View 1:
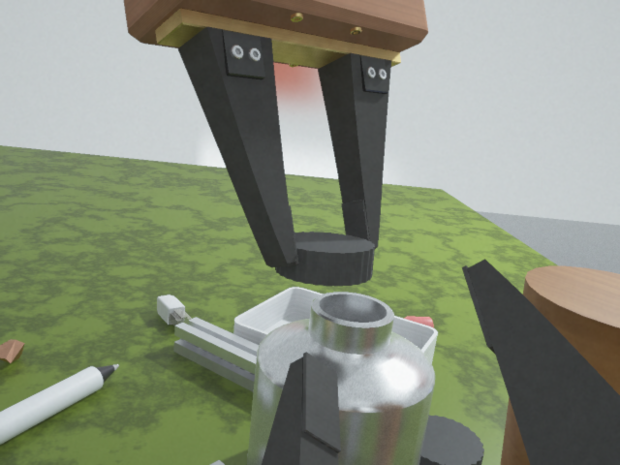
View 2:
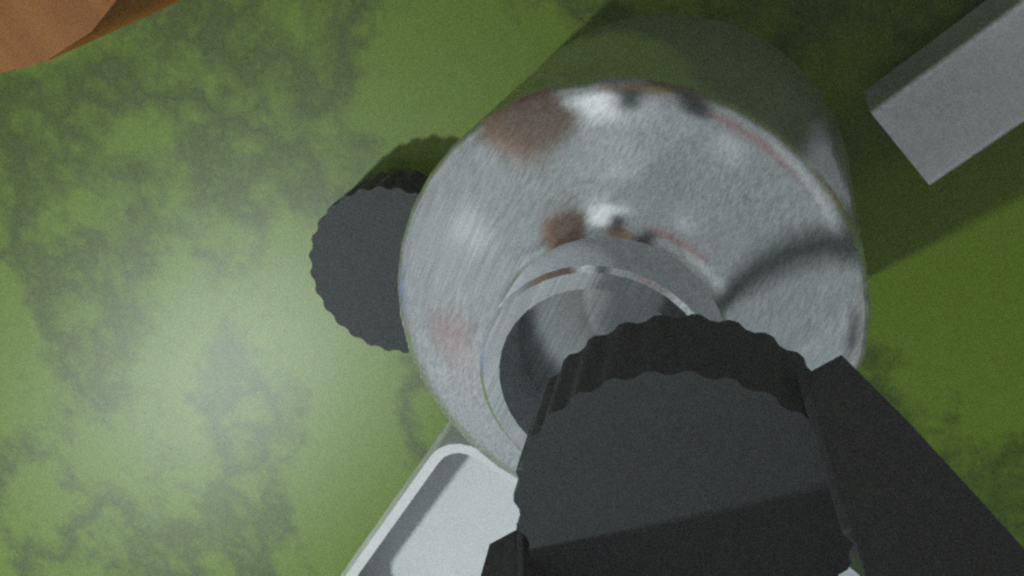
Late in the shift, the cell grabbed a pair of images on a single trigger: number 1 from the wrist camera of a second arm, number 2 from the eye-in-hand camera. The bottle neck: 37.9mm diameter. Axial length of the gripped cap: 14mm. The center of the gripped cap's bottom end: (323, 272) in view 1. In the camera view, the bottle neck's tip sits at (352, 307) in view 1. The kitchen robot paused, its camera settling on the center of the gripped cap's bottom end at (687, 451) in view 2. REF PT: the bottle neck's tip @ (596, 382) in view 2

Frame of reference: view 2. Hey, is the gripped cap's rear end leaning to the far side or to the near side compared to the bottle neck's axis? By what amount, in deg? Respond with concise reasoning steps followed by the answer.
If it were straight, the gripped cap would be seen about 31° from end-on
It's seen about 36° from end-on
Its rear end leans 36 - 31 = 5° to the far side, so its leading end points to the near side
Answer: far side, 5°
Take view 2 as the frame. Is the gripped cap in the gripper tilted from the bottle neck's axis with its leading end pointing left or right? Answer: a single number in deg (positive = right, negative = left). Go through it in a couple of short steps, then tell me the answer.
Leading end at (687, 451)
10 mm back along its center line: (682, 497)
If it were straight, that would be at (680, 491)
The difference has a component of 3.7 px right
At about 7.86 px/mm, that's 3.7 / 7.86 = 0.5 mm
Its rear end leans asin(0.5 / 10) = 3° that way, so its leading end points left
Answer: -3
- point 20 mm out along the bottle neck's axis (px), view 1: (358, 266)
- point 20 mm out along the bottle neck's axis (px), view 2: (572, 449)
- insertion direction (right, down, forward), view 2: [0.24, -0.38, 0.89]
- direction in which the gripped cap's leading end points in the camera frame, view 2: [0.20, -0.46, 0.87]
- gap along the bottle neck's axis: 15.5 mm
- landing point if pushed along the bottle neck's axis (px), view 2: (696, 398)
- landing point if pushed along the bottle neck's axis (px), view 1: (319, 304)
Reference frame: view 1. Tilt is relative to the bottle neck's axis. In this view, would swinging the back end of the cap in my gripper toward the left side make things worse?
Yes
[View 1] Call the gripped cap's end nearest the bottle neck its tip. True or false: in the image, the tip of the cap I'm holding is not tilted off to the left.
True
